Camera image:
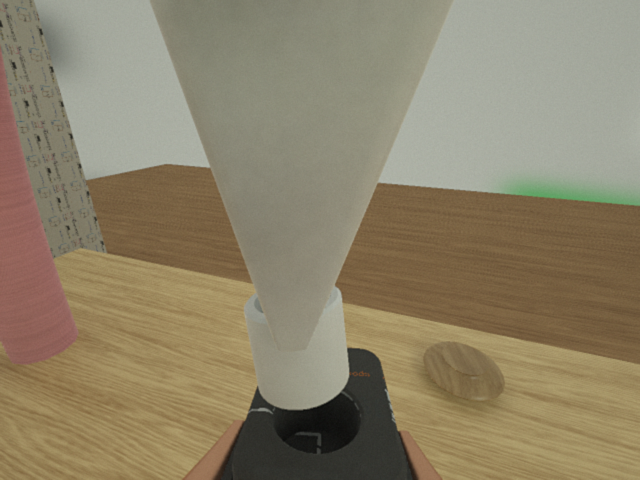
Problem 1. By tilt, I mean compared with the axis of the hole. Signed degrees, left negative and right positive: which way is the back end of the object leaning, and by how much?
-9°

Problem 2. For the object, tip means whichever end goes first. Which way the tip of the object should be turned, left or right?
It should be turned to the left.

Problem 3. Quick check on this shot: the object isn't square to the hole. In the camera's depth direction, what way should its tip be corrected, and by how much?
Toward the camera, 2°

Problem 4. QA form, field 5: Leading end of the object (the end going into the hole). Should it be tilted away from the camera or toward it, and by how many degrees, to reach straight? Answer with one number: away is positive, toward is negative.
-2°

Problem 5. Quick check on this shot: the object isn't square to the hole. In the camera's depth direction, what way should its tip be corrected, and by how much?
Toward the camera, 2°

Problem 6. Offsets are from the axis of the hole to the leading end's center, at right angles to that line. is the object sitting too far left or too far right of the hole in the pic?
too far left

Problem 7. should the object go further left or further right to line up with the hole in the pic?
further right

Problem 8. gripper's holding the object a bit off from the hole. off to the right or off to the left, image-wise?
to the left
